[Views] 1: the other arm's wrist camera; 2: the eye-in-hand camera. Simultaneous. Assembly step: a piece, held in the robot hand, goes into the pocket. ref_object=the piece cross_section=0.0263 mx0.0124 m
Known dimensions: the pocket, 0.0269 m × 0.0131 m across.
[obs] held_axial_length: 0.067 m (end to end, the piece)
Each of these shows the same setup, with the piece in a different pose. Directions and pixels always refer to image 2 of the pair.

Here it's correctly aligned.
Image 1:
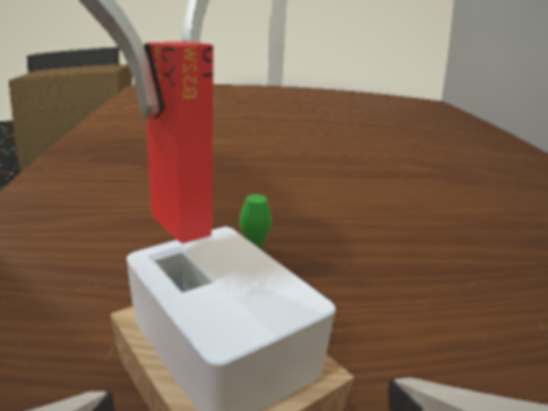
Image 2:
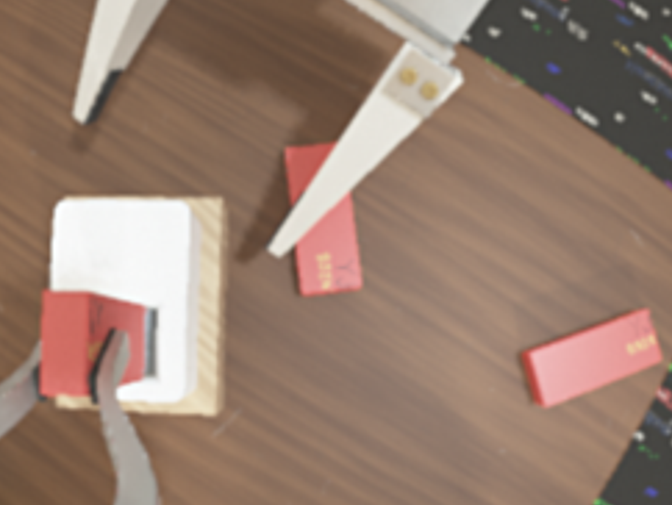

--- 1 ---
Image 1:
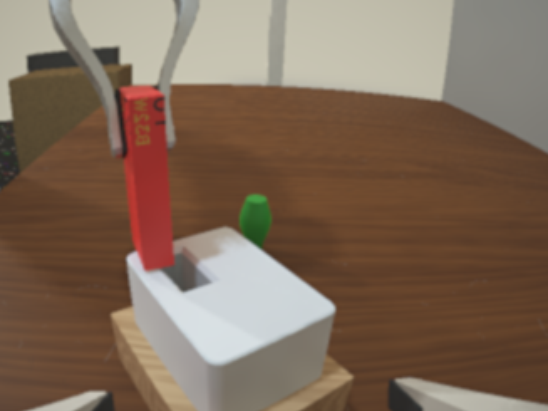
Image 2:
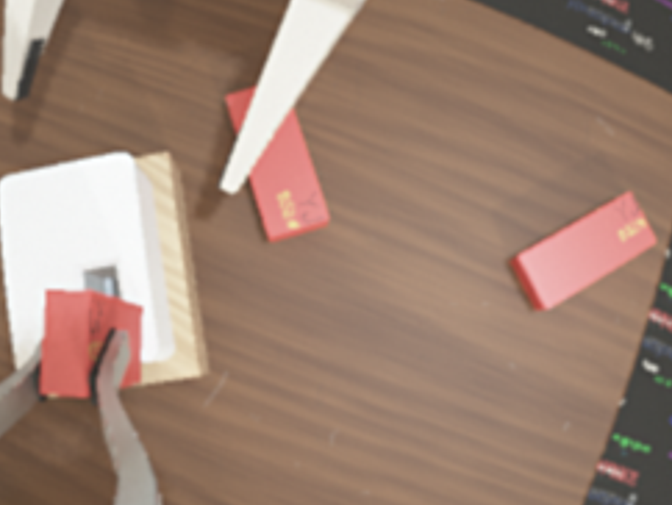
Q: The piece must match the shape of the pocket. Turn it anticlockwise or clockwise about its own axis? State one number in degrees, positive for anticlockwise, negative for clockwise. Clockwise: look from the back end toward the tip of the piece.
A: 11.2

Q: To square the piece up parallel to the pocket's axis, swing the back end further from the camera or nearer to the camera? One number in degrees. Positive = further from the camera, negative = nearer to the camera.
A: 1.0

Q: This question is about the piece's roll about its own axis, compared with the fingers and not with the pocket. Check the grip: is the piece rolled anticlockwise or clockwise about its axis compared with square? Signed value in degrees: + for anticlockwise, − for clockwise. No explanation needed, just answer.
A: -0.6

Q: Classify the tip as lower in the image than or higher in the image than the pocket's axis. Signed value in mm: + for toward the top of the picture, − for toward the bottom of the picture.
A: -12

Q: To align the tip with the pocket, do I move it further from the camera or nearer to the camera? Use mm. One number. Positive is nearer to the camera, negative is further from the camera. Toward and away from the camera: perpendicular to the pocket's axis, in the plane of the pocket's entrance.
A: -11

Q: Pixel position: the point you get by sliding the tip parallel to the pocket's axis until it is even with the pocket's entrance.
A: [126, 342]
